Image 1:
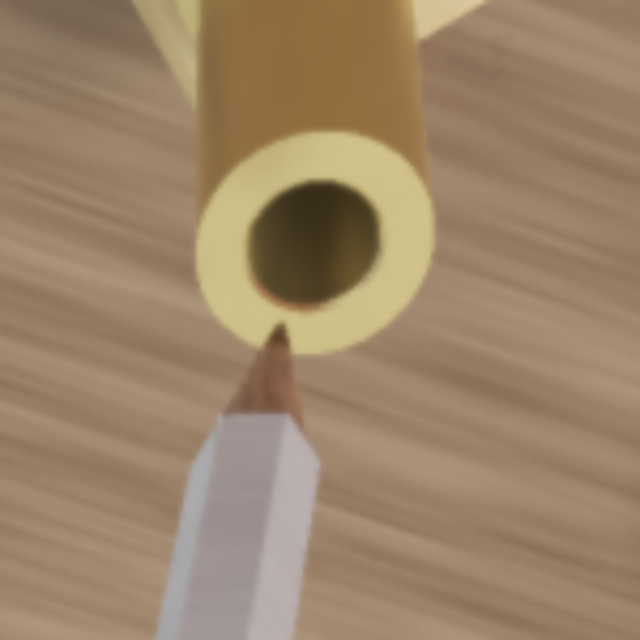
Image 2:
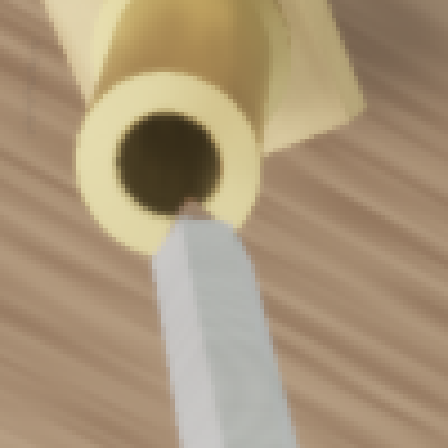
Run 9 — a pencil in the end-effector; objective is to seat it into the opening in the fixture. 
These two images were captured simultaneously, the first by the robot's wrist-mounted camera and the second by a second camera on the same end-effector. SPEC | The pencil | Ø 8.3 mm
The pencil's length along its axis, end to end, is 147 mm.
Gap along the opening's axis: 10 mm
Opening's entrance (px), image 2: [168, 166]
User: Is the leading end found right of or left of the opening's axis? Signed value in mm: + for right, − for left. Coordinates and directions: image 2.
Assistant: 2
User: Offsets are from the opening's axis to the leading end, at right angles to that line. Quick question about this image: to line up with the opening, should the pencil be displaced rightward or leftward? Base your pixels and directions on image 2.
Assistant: It should be displaced leftward.
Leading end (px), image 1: [280, 326]
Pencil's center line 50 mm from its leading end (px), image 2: [231, 404]
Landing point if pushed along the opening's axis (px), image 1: [278, 248]
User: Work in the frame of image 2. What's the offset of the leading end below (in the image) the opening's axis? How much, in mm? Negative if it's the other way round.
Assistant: 0
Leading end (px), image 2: [190, 201]
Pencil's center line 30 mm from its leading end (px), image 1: [233, 581]
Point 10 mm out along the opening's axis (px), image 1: [317, 323]
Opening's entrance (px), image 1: [313, 247]
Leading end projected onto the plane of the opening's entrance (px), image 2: [195, 171]
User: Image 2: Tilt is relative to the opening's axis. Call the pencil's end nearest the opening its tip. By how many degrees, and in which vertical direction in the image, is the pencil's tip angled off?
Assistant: 2° up
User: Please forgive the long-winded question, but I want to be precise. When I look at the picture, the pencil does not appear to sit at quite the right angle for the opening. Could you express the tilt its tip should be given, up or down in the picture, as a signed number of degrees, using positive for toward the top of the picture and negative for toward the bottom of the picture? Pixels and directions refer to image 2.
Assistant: -2°
